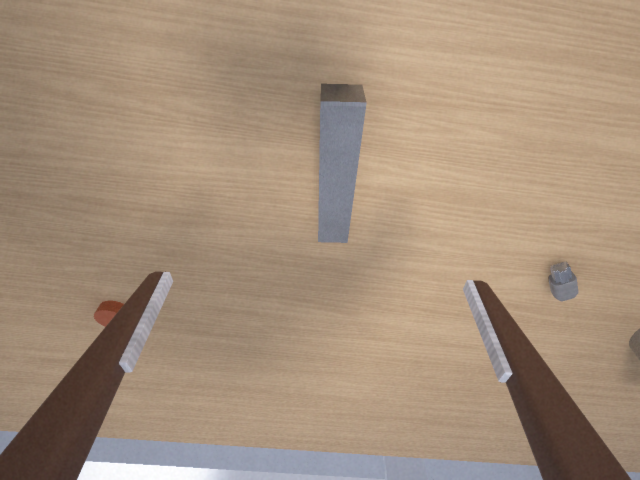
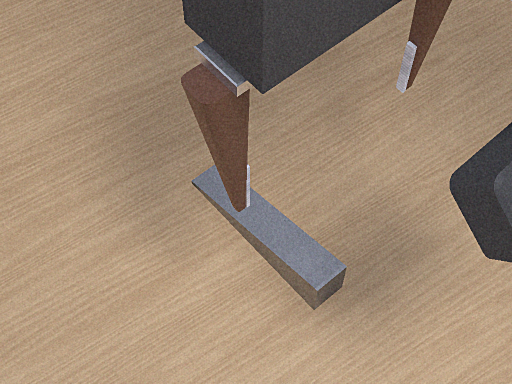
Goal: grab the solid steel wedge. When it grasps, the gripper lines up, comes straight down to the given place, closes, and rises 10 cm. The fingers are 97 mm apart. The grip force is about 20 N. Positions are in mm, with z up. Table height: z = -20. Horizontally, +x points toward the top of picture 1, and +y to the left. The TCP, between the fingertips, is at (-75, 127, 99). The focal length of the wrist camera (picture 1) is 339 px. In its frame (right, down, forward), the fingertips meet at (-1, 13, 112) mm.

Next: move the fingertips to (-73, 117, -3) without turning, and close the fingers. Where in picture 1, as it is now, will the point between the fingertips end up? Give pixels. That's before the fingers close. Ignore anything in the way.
(341, 139)

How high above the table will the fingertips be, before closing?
17 mm

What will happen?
It's held firmly, and lifts cleanly.

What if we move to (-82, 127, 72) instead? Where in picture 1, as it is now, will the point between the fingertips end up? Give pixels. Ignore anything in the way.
(319, 240)

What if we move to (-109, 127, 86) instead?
(318, 310)
